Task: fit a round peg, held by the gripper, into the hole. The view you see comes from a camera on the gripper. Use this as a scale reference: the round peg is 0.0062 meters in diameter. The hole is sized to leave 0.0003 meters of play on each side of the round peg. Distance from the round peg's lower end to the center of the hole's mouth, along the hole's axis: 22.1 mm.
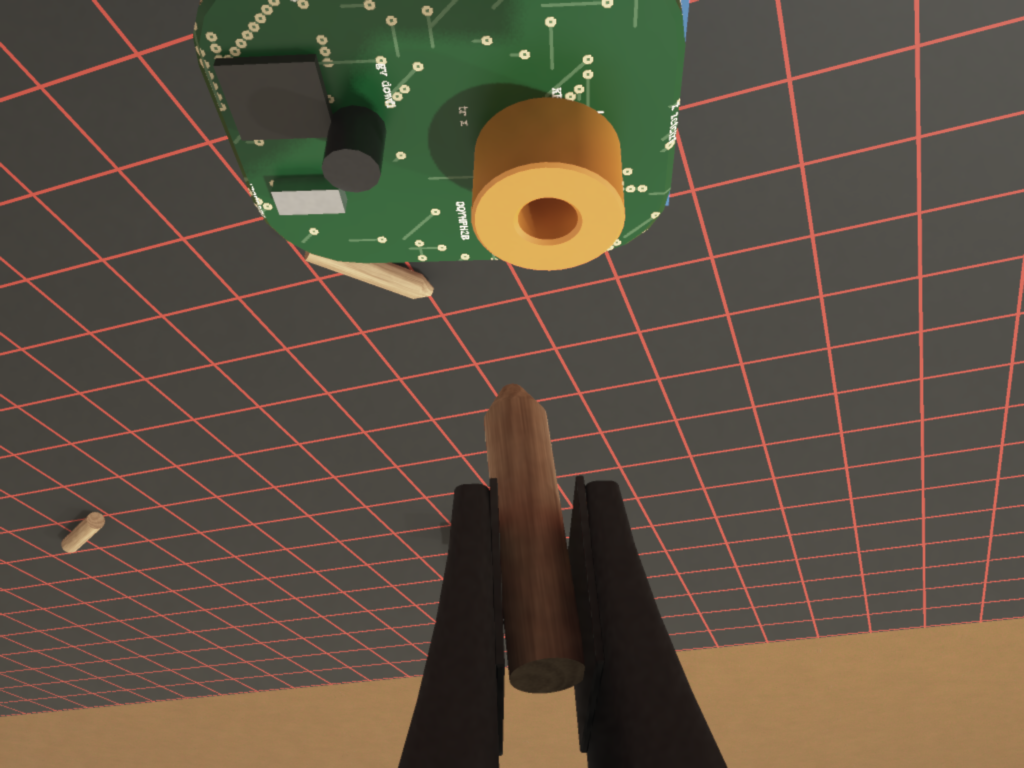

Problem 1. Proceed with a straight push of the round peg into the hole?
No. Swing the round peg's rear end 6 deg left and 9 deg to the far side, pivoting on its tip. Move the round peg 0.4 cm right and 0.1 cm to the near side. Then push it straight in.

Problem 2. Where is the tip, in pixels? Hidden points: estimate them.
(511, 391)

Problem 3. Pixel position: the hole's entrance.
(547, 222)

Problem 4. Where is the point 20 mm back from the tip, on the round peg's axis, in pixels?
(533, 563)

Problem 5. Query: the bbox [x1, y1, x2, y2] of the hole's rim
[517, 200, 577, 242]

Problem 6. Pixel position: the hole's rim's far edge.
(547, 242)

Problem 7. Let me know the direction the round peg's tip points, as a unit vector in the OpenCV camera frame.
[-0.09, -0.73, 0.67]

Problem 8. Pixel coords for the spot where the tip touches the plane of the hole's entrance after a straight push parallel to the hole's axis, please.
(514, 227)
